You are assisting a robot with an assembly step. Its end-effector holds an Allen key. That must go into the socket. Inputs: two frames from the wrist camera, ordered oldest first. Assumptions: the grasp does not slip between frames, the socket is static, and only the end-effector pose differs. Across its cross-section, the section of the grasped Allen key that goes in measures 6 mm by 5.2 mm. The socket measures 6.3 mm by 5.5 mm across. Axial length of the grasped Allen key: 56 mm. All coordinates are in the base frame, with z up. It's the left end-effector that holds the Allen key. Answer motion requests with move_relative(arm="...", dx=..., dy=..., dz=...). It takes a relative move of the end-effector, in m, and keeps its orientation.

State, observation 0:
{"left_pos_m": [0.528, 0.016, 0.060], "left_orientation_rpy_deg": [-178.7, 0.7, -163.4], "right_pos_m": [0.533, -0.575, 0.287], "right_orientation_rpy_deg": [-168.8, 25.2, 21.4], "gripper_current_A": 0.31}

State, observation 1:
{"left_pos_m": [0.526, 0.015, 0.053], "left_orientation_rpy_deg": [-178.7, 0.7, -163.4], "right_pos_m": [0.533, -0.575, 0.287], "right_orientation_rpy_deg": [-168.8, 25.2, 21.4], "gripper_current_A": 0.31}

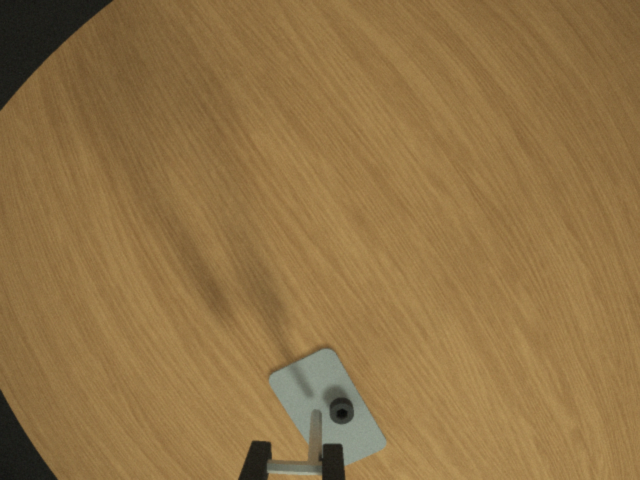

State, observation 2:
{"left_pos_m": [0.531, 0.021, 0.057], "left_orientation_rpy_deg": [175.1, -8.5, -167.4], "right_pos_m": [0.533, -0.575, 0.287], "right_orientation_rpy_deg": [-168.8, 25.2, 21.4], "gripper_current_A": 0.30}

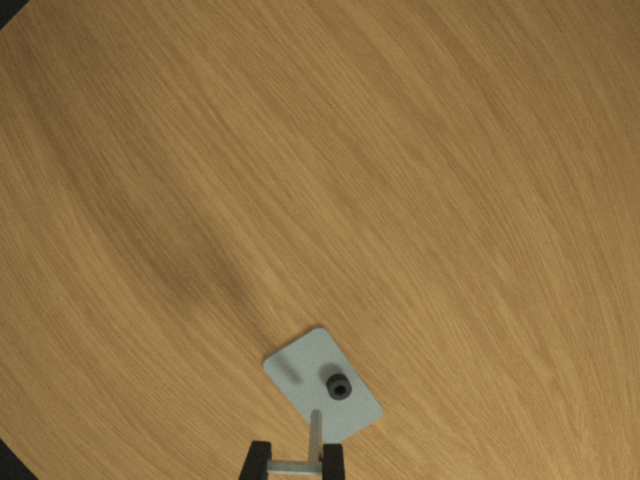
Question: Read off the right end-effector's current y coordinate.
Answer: -0.575 m

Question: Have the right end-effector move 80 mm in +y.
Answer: move_relative(arm="right", dx=0.000, dy=0.080, dz=0.000)
